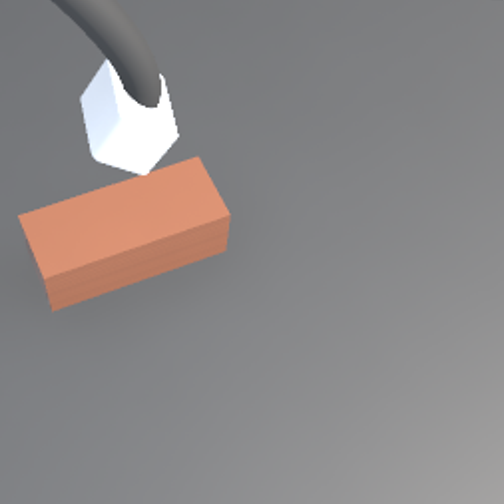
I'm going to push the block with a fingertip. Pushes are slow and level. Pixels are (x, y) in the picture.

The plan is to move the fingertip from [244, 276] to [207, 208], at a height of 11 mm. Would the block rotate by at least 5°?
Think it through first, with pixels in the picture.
In the picture, it goes mostly up.
The center of mass is at [125, 233]. Projected to the push's height, it's at [125, 238].
The push's line passes right of the center of mass.
Pushing up, right of the center of mass, turns it counterclockwise.
Answer: Yes
